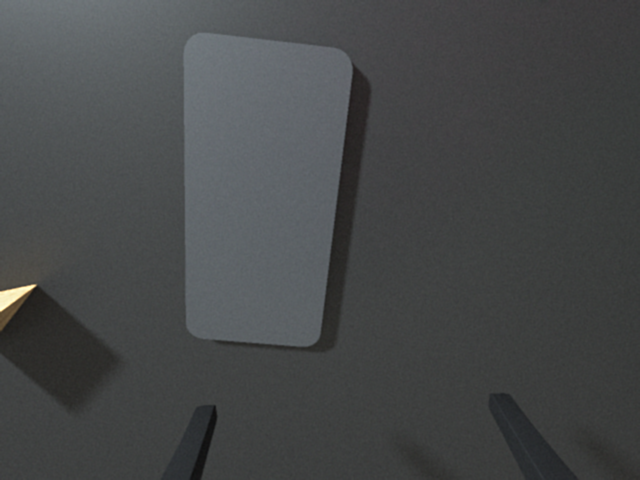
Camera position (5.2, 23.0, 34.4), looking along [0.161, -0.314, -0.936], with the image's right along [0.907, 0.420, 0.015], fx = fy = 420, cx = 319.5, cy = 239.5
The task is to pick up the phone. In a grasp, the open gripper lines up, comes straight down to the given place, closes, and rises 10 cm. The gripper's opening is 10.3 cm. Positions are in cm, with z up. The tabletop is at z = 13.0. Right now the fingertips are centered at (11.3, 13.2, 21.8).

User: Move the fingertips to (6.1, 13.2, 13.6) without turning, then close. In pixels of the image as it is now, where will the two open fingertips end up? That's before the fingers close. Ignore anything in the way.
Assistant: (158, 270) and (348, 262)

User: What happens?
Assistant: It's held firmly, and lifts cleanly.
